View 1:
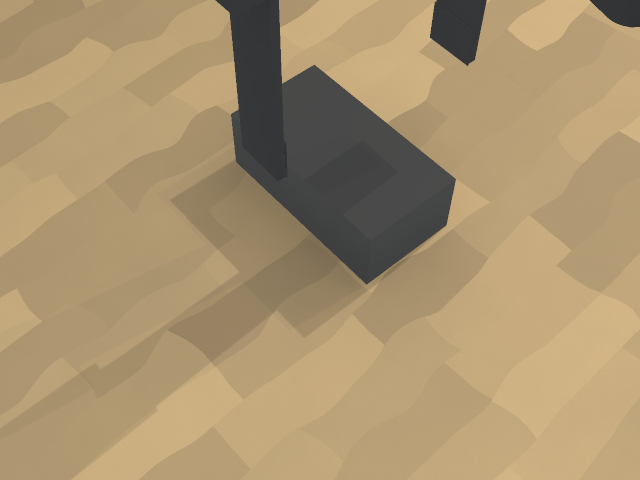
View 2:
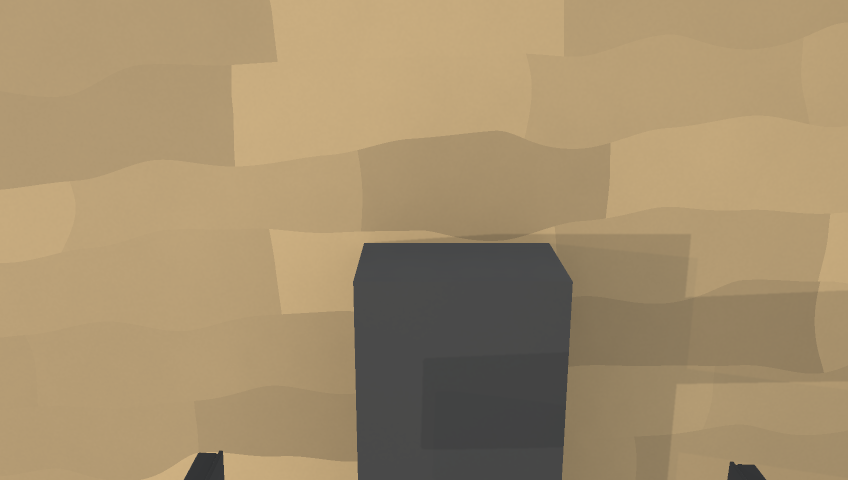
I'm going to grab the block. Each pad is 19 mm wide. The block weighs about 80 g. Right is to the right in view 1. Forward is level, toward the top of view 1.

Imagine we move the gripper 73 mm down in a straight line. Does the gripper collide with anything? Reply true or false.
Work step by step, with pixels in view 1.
Path of the gripper's tip: (363, 102) to (354, 233)
Height above the table: 58 mm to -15 mm
After 60 mm, a finger hits the table at (259, 249).
Answer: true
